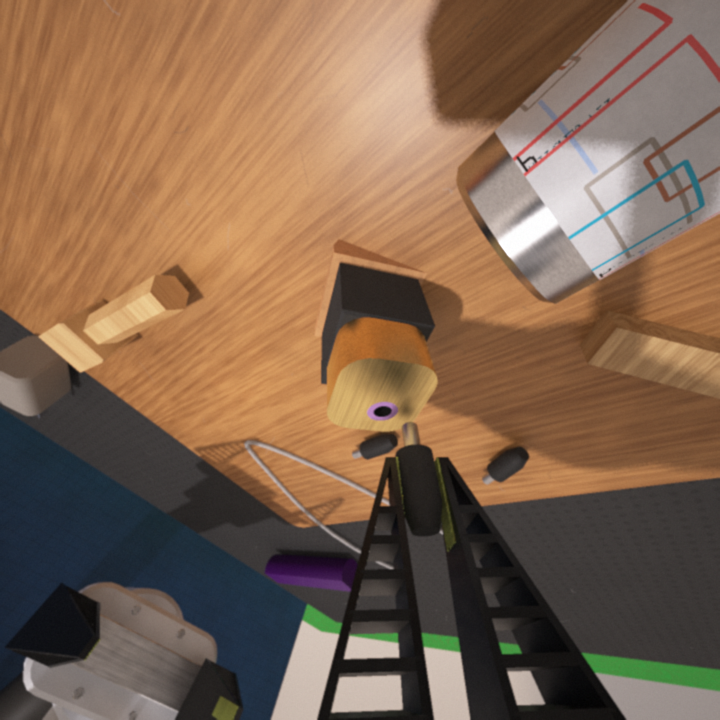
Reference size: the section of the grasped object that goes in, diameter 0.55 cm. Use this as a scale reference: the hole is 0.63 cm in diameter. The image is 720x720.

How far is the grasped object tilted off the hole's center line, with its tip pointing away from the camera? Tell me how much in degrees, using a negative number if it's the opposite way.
0.5

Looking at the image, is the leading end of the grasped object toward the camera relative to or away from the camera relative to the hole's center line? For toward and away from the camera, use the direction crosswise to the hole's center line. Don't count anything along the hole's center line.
away

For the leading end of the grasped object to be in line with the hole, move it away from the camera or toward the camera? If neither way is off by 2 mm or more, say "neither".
toward

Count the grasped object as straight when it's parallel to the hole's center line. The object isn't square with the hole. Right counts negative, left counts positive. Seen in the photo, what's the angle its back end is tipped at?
2.5°

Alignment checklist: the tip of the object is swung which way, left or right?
right

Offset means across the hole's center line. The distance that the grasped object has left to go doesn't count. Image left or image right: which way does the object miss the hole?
Image right

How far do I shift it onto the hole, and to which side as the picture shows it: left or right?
8.1 mm to the left
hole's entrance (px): [382, 411]
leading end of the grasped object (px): [409, 424]
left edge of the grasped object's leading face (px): [403, 425]
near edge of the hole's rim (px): [381, 406]
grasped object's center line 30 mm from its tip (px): [423, 516]
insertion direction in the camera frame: [-0.07, -0.70, 0.71]
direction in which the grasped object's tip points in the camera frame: [-0.02, -0.71, 0.71]
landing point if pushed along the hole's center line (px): [408, 419]
